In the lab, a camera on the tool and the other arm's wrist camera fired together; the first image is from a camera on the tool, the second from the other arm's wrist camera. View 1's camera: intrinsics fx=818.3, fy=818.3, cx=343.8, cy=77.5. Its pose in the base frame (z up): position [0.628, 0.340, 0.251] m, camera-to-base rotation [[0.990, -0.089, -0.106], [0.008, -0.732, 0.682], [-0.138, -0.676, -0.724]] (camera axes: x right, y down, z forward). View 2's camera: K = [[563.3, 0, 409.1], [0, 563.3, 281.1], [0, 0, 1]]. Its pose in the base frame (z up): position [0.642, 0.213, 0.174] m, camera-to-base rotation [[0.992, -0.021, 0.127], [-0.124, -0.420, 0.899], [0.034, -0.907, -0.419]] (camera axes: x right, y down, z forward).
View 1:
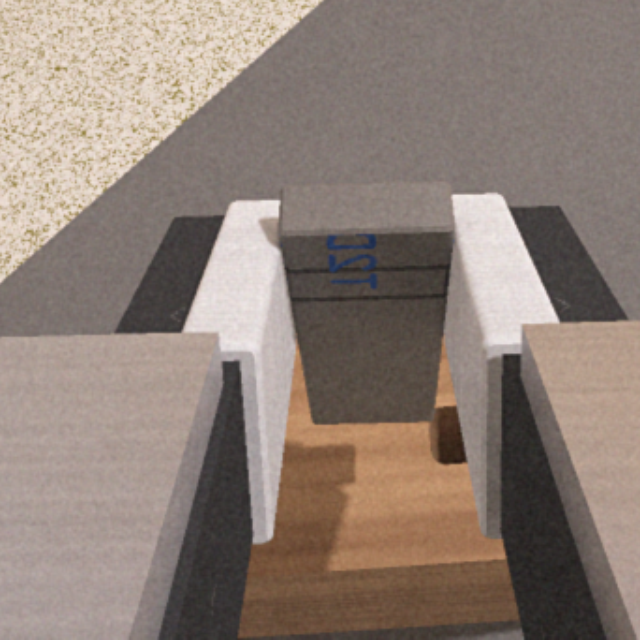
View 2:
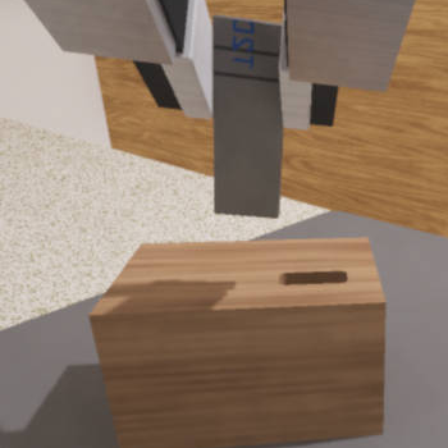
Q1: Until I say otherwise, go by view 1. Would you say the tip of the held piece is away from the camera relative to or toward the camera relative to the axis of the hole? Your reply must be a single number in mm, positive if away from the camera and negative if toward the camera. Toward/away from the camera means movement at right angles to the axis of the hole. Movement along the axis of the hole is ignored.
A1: -1.7

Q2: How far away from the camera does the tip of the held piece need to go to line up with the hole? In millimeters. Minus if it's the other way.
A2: +1.7

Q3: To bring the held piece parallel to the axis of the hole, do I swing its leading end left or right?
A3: Right

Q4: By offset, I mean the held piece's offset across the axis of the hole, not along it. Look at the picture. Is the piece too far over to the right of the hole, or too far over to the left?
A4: left

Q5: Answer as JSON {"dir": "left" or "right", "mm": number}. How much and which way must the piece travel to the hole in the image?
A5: {"dir": "right", "mm": 20.2}
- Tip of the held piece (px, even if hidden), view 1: (372, 403)
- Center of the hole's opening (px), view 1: (492, 431)
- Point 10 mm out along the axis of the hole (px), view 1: (491, 410)
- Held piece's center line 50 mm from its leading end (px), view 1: (366, 240)
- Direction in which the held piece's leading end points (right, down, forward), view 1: [0.04, 0.68, 0.73]
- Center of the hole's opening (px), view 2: (313, 277)
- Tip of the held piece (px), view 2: (247, 213)
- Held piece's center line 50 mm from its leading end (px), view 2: (250, 47)
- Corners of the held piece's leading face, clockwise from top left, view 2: (218, 208), (278, 213), (277, 219), (215, 213)
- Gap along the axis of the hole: 24.8 mm
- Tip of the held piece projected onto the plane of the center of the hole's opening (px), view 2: (254, 283)
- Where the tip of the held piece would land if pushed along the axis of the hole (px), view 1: (387, 454)
